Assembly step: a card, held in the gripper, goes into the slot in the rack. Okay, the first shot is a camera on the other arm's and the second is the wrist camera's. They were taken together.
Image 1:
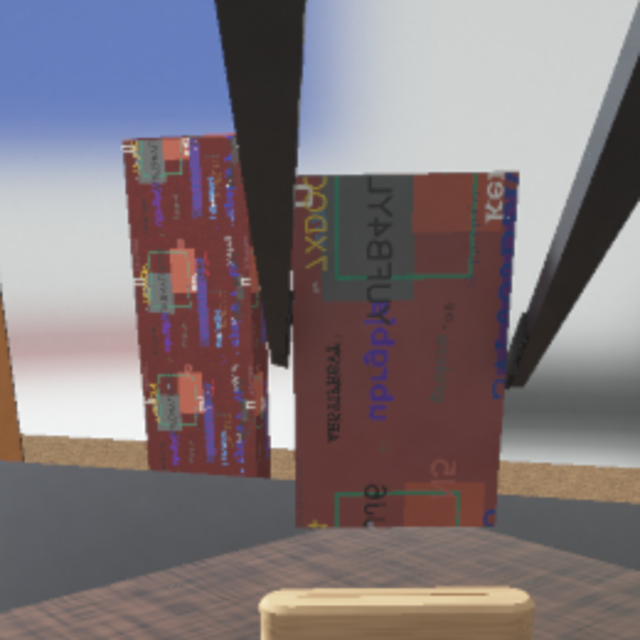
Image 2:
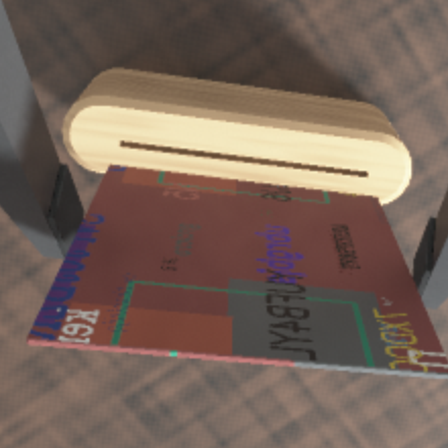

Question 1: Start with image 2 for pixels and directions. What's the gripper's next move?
It's lined up and straight, so guide it straight in.

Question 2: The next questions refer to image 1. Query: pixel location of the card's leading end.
[395, 527]

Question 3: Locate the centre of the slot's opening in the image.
[393, 595]

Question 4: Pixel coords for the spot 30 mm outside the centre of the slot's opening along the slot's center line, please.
[395, 489]

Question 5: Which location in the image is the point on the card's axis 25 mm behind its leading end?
[397, 434]

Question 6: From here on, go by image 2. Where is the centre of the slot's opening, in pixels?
[247, 159]

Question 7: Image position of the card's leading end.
[247, 182]

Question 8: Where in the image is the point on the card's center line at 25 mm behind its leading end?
[247, 219]

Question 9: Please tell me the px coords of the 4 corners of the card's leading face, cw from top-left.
[116, 164], [371, 195], [370, 199], [116, 169]

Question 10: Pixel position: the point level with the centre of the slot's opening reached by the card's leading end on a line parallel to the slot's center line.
[246, 159]

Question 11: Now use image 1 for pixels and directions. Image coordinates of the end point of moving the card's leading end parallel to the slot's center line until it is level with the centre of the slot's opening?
[393, 595]
